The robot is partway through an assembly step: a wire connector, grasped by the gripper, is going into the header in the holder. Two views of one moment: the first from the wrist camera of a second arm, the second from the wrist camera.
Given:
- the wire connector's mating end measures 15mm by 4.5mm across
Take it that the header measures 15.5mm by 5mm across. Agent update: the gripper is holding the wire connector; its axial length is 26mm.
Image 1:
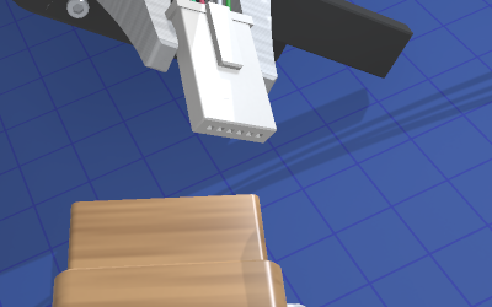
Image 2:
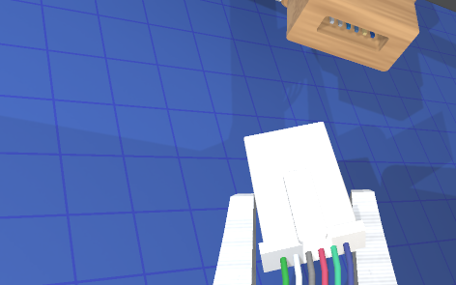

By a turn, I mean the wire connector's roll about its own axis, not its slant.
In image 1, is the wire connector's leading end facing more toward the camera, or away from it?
Toward
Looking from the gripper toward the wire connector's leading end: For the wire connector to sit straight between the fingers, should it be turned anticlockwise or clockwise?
Clockwise
